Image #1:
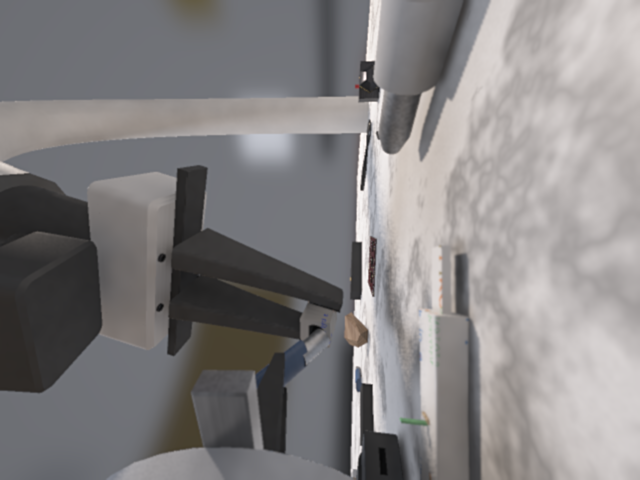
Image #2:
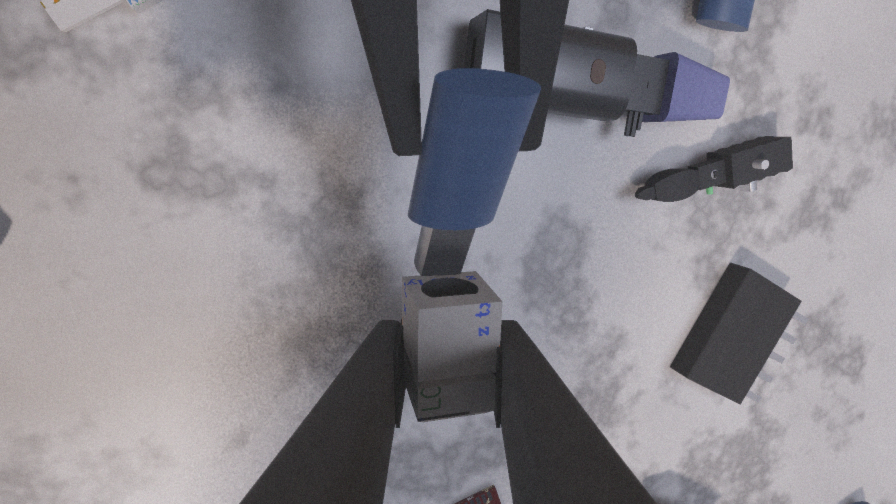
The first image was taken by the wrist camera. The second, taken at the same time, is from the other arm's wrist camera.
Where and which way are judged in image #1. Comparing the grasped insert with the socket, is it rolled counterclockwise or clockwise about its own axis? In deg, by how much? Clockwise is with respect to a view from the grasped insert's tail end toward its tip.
0°

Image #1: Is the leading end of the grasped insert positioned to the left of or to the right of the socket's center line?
right

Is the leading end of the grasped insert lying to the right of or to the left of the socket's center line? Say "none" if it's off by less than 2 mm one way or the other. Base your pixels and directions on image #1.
right

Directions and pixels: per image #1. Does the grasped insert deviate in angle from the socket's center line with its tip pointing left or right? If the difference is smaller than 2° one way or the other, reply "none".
right

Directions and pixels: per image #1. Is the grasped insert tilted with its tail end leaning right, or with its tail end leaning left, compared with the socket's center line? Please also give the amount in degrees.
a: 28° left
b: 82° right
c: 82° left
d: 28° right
a

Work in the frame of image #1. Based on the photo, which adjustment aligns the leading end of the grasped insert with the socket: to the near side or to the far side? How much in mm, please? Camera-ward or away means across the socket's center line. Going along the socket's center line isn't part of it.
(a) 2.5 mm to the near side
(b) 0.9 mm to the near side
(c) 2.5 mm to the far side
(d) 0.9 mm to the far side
c

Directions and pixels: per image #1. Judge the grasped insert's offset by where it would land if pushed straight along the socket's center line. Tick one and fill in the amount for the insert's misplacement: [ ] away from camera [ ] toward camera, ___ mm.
Toward camera, 2.5 mm

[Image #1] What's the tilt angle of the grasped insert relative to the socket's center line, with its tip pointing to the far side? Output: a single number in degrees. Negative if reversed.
-11

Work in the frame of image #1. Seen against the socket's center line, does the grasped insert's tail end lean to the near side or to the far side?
far side
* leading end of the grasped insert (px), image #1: (322, 337)
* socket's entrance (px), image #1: (315, 333)
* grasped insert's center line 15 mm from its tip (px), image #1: (302, 353)
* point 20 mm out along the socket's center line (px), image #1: (305, 361)
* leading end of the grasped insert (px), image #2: (437, 265)
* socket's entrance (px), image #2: (449, 288)
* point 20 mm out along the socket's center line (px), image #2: (452, 193)
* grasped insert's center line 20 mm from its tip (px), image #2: (457, 194)
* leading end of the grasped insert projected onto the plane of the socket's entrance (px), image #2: (437, 279)
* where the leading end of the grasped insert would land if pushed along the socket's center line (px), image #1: (324, 332)
